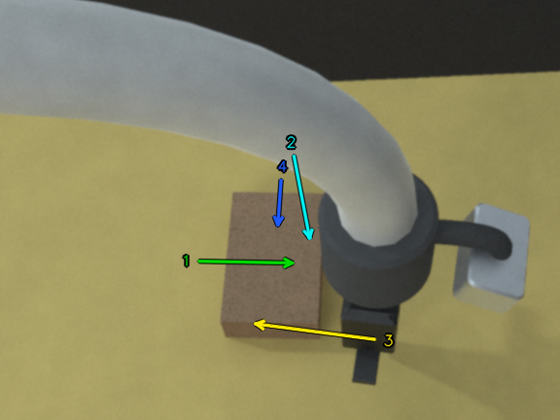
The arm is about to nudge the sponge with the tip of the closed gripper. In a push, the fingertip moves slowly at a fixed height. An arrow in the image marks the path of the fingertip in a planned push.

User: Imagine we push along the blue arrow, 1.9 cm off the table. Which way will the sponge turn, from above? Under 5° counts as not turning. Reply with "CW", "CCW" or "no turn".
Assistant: no turn
